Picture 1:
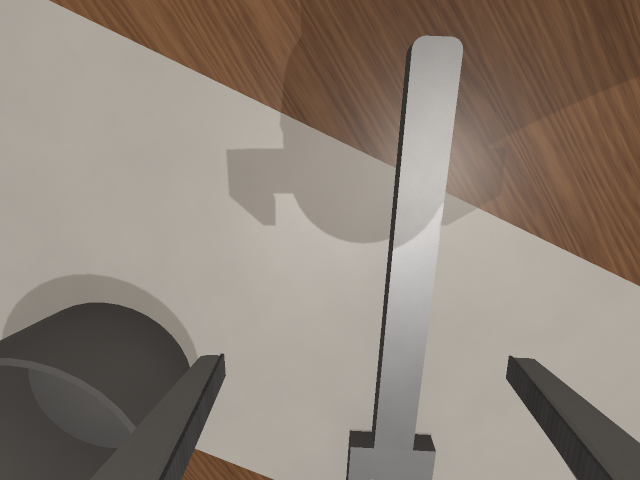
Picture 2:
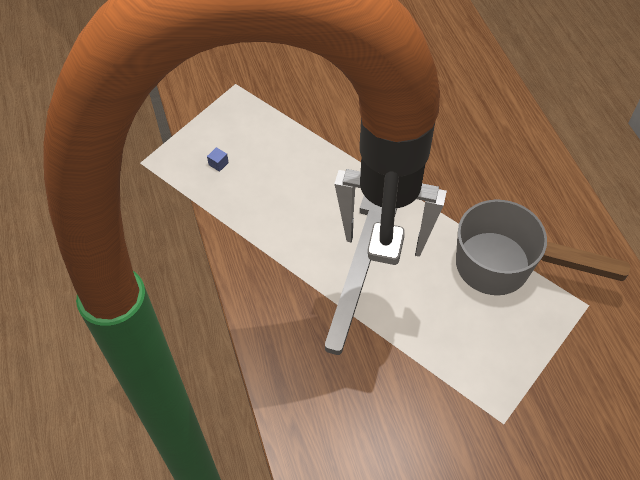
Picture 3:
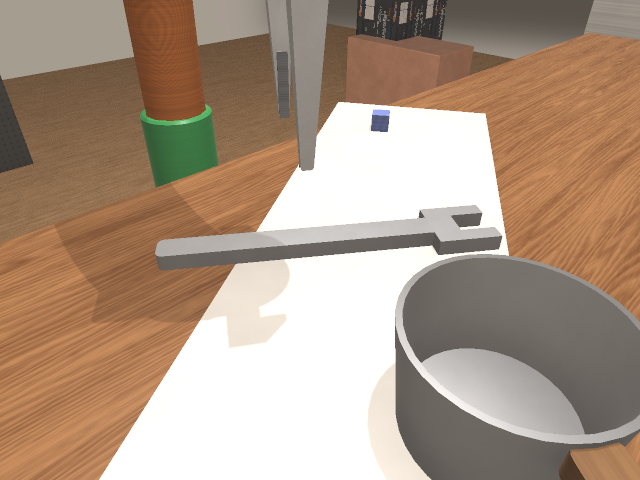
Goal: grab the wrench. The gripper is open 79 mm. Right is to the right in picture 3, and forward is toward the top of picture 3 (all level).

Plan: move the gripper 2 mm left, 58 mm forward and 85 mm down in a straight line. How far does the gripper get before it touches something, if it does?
All the way
